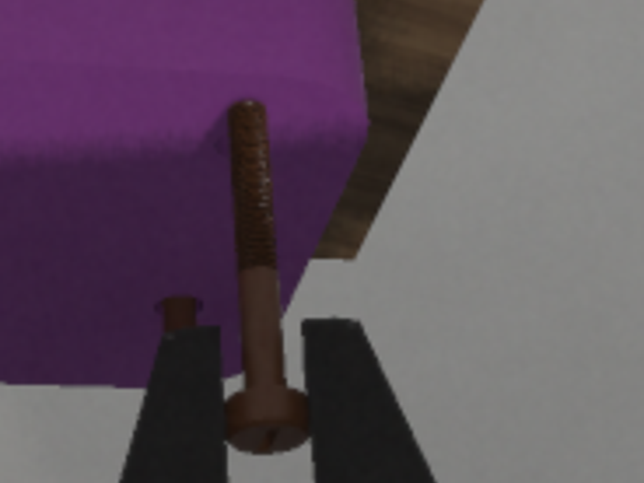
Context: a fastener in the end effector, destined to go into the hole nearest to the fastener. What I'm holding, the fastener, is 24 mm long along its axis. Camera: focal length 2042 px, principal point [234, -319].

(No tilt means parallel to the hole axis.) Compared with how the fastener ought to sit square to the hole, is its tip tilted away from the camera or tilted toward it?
Toward it

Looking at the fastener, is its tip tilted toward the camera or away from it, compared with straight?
toward

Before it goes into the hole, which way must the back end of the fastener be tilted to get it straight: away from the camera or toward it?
The back end must be tilted 2° toward the camera.

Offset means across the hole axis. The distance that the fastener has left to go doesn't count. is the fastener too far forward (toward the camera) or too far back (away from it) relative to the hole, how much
too far forward, 5.3 mm

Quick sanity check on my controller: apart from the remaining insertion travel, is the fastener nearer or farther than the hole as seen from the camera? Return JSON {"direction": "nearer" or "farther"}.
{"direction": "nearer"}
